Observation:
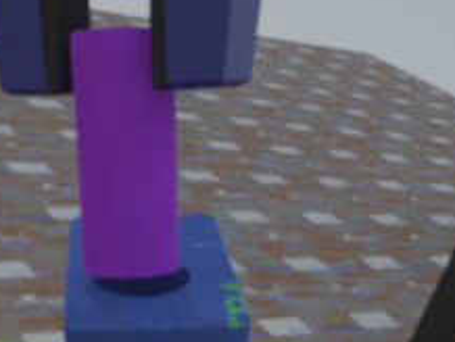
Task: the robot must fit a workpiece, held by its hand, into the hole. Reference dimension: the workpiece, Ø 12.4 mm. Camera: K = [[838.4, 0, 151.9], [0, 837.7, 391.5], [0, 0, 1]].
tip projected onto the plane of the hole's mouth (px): [131, 283]
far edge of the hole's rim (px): [141, 257]

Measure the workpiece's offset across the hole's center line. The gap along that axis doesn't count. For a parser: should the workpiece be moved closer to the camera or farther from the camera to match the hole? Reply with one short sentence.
It should be moved farther from the camera.

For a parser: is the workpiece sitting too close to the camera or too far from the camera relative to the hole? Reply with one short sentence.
It is too close to the camera.
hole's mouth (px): [142, 276]
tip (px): [131, 268]
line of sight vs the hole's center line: 66°

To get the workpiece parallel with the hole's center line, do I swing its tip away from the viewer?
yes

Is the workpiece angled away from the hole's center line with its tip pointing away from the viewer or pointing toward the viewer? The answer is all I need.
toward
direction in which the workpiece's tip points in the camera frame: [0.03, 0.95, 0.32]
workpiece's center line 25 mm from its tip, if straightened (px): [128, 65]
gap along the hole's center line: 2 mm
